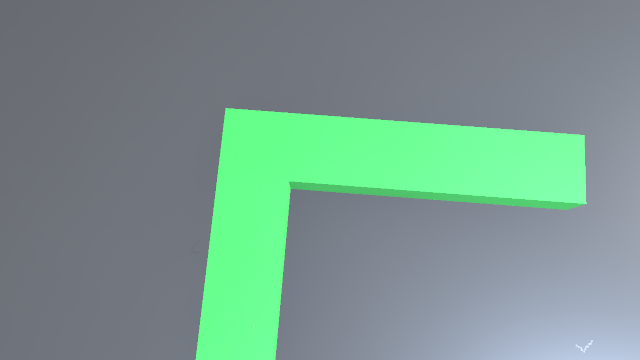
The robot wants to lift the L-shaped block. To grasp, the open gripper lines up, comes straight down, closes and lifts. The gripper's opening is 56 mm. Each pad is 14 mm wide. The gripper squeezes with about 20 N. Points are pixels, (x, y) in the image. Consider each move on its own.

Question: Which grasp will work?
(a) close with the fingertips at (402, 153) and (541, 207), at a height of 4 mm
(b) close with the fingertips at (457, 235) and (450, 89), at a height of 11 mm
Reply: (b)

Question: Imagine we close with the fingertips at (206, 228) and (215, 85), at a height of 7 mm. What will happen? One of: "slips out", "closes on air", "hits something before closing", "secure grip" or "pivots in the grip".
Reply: hits something before closing

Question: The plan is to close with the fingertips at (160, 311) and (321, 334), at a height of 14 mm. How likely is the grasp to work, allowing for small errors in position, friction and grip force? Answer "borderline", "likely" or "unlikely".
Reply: borderline
